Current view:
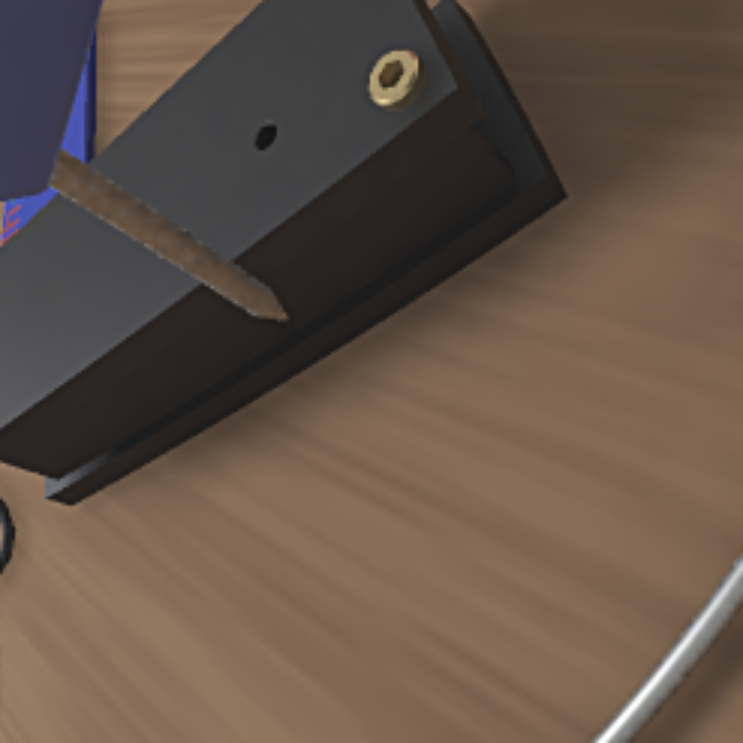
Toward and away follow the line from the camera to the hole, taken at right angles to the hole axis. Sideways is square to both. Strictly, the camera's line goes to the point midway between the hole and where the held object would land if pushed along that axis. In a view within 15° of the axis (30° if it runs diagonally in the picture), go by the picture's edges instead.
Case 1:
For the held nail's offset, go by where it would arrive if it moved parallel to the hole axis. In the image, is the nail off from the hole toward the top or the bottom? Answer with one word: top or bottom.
bottom
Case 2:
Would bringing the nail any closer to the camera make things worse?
Yes
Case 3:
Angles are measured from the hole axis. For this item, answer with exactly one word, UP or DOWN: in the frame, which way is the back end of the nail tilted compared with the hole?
UP
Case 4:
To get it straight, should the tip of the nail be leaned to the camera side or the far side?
Lean it 7° to the camera side.
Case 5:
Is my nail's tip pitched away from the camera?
Yes.
